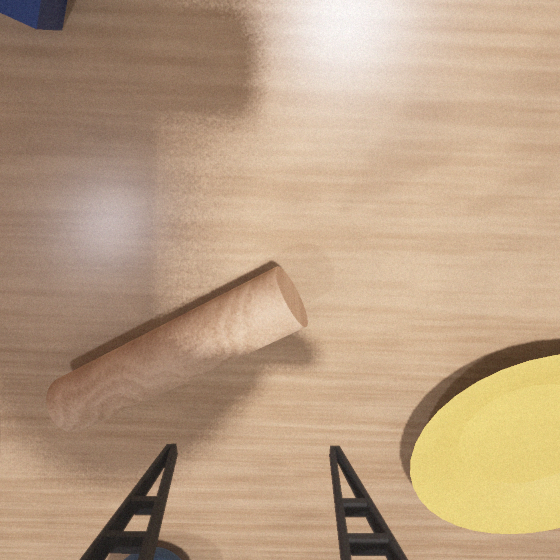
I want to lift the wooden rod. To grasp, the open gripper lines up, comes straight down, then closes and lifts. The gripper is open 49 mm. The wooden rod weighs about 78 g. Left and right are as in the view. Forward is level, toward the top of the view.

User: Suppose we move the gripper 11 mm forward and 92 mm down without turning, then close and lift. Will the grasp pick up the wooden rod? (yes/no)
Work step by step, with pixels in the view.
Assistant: Open fingertips: (214, 279) and (312, 280)
Their height above the table: 15 mm
Way in: clear.
The fingers overlap it by 16 mm from their tips.
They meet a corner or a slope.
That's too steep for friction to hold.
Answer: no
